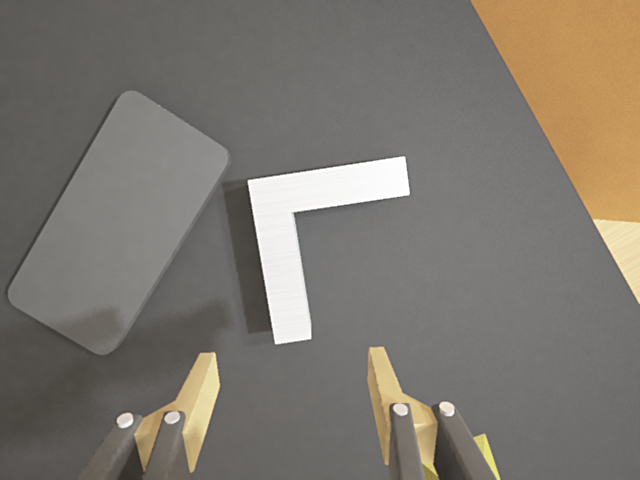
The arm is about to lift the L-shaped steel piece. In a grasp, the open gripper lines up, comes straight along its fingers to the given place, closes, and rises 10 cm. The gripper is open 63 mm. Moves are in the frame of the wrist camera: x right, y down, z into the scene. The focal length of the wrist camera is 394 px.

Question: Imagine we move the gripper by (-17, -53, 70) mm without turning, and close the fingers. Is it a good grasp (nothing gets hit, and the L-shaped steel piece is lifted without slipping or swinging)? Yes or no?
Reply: No

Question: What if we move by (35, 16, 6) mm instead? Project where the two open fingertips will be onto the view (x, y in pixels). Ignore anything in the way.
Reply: (302, 401) and (447, 396)

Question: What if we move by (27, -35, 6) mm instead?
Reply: (284, 283) and (429, 279)

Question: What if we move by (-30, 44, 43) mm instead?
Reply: (182, 425) and (301, 421)

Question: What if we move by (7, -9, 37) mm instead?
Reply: (249, 329) and (372, 325)

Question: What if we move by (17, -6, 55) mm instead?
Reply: (273, 327) and (385, 323)

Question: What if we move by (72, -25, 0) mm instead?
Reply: (389, 308) and (538, 304)

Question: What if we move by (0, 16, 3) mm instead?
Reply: (219, 404) and (367, 399)

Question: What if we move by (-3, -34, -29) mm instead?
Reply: (187, 297) and (370, 292)
